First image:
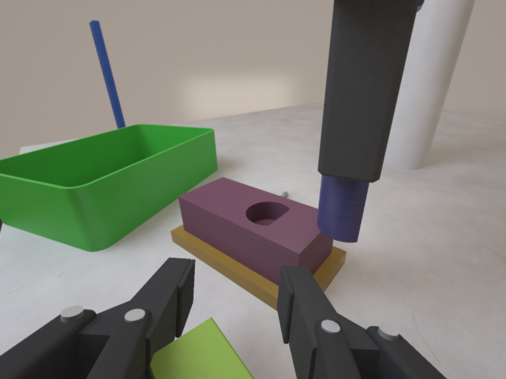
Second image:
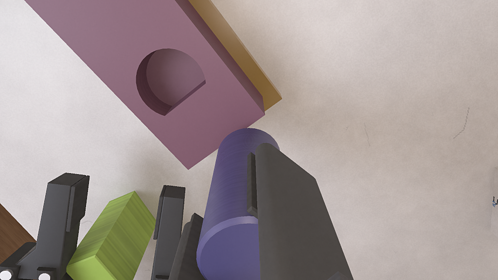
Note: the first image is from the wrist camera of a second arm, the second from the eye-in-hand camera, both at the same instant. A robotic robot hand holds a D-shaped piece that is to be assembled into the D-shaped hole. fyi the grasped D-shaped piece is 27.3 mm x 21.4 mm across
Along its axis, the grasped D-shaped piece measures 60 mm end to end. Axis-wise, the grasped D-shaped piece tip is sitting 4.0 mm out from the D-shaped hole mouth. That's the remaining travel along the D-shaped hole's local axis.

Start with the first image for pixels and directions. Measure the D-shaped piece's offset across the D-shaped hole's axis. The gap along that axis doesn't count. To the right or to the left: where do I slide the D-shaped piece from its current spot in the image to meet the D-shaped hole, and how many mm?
To the left, 41.5 mm

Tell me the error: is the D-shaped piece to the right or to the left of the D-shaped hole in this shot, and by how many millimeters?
To the right, 41.5 millimeters

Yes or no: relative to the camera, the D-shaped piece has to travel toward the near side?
No

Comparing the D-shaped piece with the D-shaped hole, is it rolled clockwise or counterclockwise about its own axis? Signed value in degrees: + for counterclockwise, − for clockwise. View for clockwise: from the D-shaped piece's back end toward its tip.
13

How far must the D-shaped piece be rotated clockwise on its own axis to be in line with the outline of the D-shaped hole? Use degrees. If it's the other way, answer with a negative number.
13

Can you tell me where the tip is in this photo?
[343, 227]

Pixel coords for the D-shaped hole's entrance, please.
[268, 212]

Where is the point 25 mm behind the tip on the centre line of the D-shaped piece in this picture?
[350, 184]

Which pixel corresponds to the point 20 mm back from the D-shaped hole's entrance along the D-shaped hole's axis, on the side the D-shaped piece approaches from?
[268, 183]

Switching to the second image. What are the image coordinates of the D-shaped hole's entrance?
[171, 84]

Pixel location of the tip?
[249, 156]

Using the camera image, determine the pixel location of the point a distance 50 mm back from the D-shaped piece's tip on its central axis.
[249, 234]

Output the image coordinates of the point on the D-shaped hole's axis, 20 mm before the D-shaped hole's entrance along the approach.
[157, 98]

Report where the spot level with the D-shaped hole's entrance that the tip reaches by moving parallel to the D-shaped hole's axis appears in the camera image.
[249, 152]

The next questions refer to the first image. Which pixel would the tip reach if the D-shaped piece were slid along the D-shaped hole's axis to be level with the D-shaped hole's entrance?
[342, 233]
